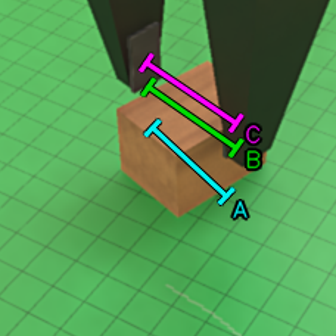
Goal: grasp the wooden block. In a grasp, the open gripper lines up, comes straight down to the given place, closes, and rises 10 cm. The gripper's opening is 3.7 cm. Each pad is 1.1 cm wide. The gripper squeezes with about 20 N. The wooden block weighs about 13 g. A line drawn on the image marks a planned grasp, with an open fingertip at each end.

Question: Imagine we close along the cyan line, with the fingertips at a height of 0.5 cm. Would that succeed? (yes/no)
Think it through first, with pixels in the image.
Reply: Open fingertips: [152, 127] and [226, 196]
Way in: clear.
The fingers overlap it by 1.8 cm from their tips.
Width at the pads: 2.6 cm
Once gripped, the pads press on it head-on.
Weight: about 13 g
Center of mass: [193, 136], 0.3 cm horizontally from the middle of where it's gripped
The pads can hold that.
Answer: yes
